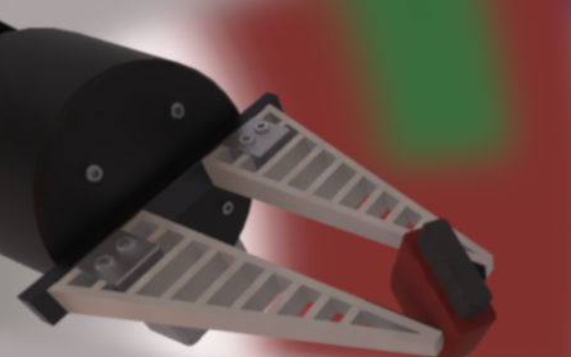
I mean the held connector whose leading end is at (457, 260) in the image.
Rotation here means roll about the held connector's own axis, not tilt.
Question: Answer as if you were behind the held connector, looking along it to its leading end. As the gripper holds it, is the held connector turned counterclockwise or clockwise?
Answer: counterclockwise
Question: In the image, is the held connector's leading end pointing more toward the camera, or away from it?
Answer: toward
